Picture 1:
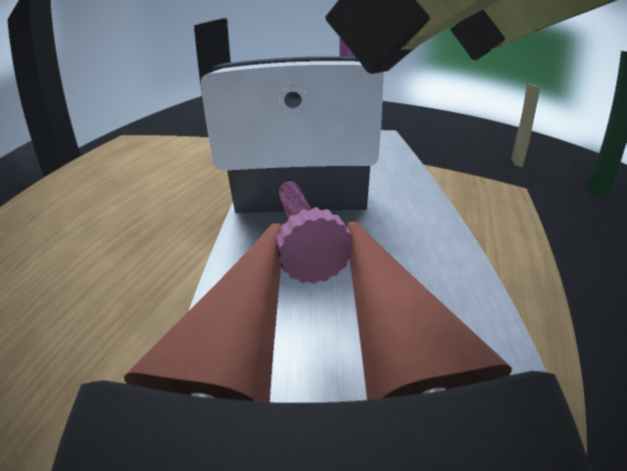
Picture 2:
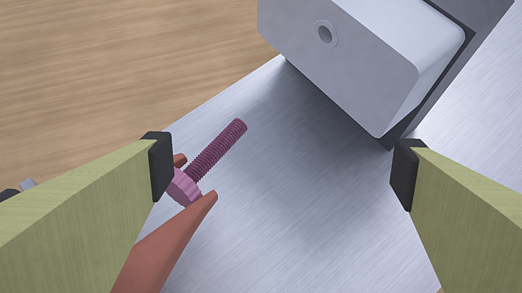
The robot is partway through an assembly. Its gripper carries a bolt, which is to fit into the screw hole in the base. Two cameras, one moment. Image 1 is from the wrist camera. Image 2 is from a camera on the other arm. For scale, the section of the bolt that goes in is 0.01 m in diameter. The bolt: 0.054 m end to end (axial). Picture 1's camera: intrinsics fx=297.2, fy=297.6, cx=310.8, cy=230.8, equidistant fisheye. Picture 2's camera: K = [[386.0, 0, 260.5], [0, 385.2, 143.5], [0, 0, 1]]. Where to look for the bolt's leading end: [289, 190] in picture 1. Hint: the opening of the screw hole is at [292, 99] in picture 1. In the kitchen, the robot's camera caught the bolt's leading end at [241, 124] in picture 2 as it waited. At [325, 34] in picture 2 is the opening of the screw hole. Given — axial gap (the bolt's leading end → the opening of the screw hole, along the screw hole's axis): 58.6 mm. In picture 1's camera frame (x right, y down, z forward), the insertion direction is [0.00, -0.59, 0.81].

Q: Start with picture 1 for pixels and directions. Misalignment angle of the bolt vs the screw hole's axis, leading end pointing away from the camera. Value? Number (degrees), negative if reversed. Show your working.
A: Leading end at [289, 190]
50 mm back along its center line: [314, 246]
If it were straight, that would be at [280, 264]
The difference has a component of 19.0 px toward the camera
At about 2.37 px/mm, that's 19.0 / 2.37 = 8.0 mm
Its back end leans asin(8.0 / 50) = 9° that way, so its leading end points away from the camera
=> 9

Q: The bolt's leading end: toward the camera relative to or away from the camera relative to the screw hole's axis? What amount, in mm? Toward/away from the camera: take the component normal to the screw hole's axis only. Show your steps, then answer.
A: Picture 1: leading end at [289, 190], screw hole at [292, 99]
Picture 2: leading end at [241, 124], screw hole at [325, 34]
Let g be the gap along the axis, d the offset away from picture 1's camera, and s the offset to the right in picture 1
s ≈ 6.7 mm
In picture 1 it looks 40.6 mm out along the axis: 0.19 g + 0.98 d - 0.09 s = 40.6
In picture 2 it looks 63.8 mm out along the axis: 0.82 g + 0.55 d - 0.16 s = 63.8
Solving: g = 58.5 mm, d = 30.7 mm
=> Away, 30.7 mm

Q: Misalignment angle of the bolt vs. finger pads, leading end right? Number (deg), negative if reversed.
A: -13

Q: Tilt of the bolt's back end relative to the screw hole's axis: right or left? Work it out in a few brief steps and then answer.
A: Leading end at [289, 190]
50 mm back along its center line: [314, 246]
If it were straight, that would be at [280, 264]
The difference has a component of 29.8 px right
At about 3.1 px/mm, that's 29.8 / 3.1 = 9.6 mm
Its back end leans asin(9.6 / 50) = 11° that way, so its leading end points left
=> Right

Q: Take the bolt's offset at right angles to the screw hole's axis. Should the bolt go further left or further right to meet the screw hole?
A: left

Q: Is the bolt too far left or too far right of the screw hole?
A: right
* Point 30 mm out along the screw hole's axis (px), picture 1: [289, 110]
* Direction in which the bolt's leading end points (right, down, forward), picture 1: [-0.22, -0.47, 0.85]
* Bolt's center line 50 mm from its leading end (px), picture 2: [180, 187]
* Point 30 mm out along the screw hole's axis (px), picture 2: [283, 62]
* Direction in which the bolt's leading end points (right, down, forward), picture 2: [0.58, -0.65, 0.48]
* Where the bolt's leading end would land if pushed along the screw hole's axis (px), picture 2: [315, 70]
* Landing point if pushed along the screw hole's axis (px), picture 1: [294, 147]

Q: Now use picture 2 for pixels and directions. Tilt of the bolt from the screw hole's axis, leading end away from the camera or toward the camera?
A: Away

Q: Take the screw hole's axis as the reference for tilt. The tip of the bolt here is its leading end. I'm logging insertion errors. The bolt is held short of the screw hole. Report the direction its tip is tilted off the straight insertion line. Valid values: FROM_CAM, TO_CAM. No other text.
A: FROM_CAM
